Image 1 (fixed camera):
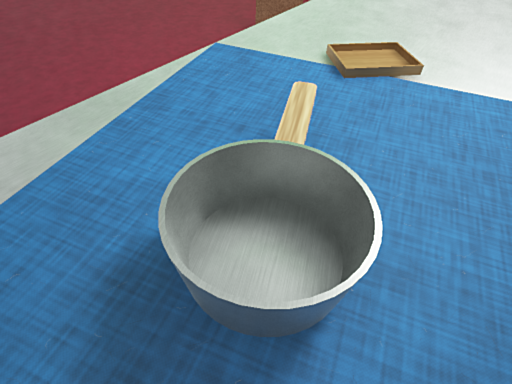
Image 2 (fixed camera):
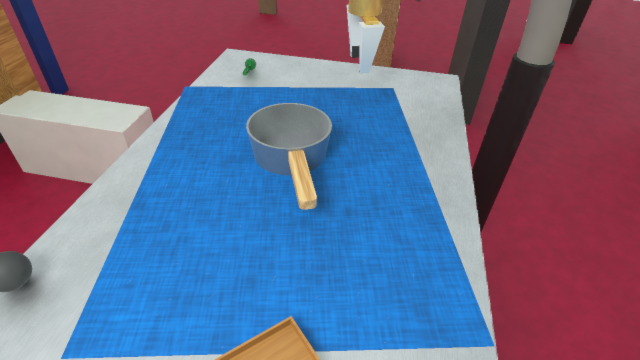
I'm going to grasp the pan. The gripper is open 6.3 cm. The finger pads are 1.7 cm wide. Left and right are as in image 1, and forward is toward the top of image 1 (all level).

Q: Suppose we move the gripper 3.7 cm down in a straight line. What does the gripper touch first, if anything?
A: Nothing
